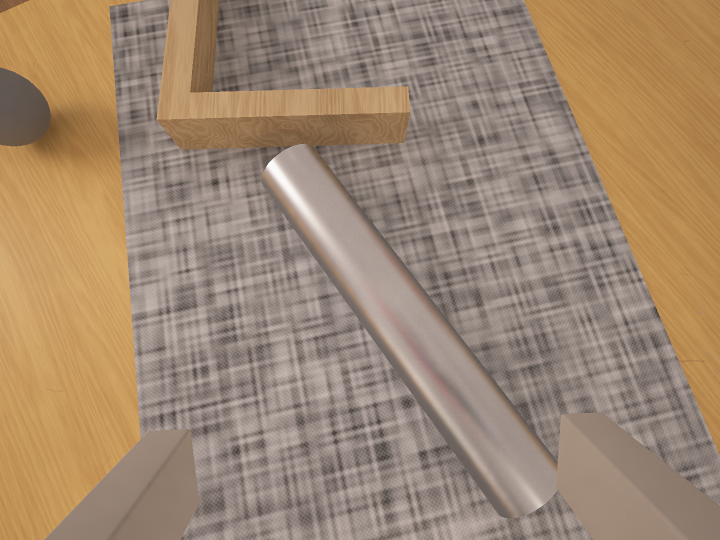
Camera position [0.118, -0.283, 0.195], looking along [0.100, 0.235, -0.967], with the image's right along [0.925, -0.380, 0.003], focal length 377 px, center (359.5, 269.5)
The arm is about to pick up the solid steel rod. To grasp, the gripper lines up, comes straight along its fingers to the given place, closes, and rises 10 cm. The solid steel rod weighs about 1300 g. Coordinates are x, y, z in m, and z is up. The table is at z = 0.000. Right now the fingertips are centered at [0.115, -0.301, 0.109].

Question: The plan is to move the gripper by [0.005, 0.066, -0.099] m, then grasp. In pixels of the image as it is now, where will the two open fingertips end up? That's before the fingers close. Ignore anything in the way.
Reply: [251, 279] and [402, 274]

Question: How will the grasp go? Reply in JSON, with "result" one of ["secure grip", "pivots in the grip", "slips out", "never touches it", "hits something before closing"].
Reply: {"result": "hits something before closing"}
